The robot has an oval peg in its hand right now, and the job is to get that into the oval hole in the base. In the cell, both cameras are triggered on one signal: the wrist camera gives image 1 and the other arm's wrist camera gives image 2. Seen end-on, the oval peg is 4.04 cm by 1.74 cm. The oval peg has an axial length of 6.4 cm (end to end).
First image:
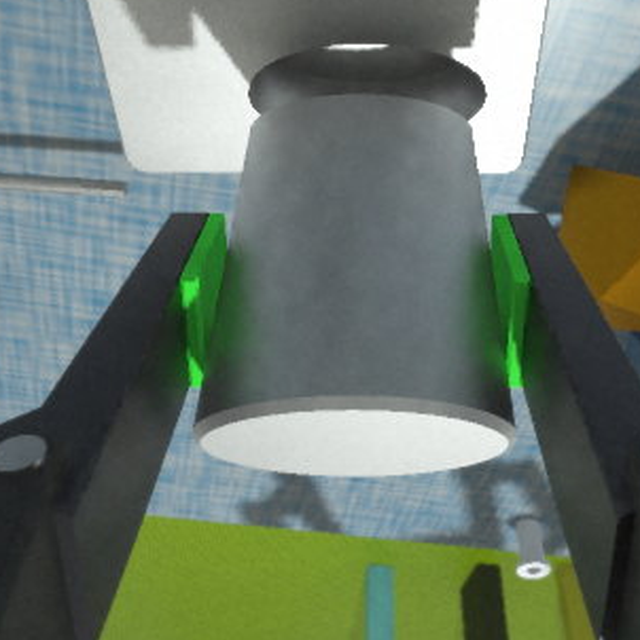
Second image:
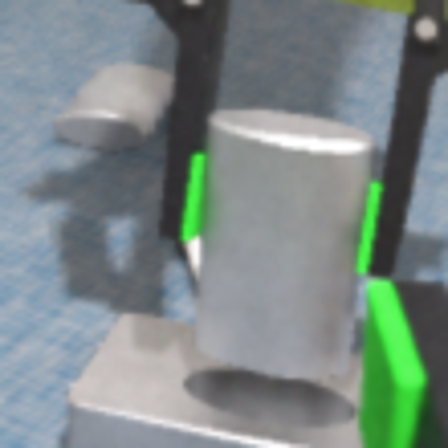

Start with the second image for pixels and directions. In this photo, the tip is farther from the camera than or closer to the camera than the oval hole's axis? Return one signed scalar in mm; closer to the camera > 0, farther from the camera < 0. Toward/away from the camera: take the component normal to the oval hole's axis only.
-0.5

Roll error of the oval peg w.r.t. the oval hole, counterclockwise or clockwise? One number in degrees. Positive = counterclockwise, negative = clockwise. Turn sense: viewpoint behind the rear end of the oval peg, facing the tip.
0
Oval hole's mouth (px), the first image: (367, 95)
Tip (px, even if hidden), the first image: (361, 129)
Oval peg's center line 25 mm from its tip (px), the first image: (359, 224)
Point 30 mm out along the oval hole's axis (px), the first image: (366, 198)
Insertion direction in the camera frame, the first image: [0.00, -0.66, 0.76]
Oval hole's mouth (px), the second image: (269, 397)
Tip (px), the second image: (269, 359)
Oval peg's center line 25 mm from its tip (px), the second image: (278, 274)
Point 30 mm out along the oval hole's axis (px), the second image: (279, 297)
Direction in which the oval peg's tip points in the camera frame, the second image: [-0.06, 0.88, 0.47]
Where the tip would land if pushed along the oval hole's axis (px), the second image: (266, 395)
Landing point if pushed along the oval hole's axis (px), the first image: (362, 94)

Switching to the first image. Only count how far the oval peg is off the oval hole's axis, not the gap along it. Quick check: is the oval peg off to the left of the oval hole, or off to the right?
It's off to the left.

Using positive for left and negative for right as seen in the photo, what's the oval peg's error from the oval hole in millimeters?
+1.0 mm
